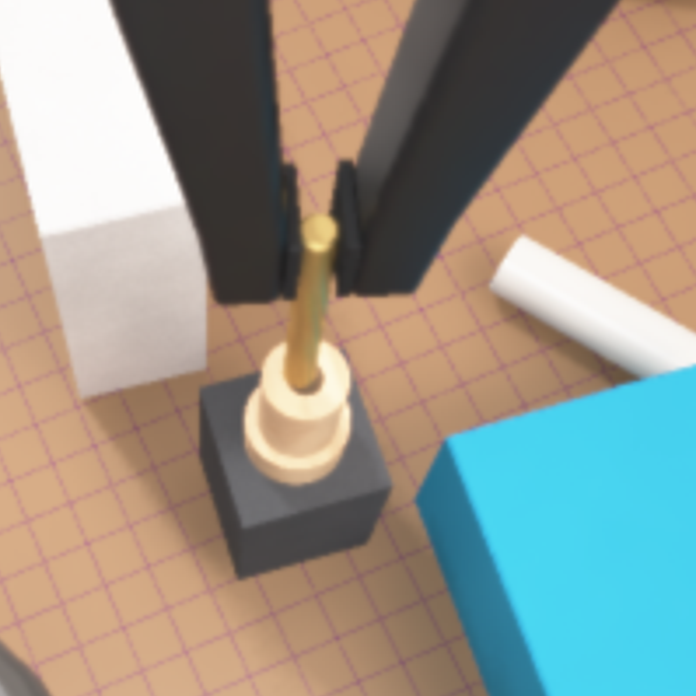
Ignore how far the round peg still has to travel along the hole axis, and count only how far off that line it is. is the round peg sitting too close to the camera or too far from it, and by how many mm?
too close to the camera, 0.9 mm
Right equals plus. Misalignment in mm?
-1.2 mm
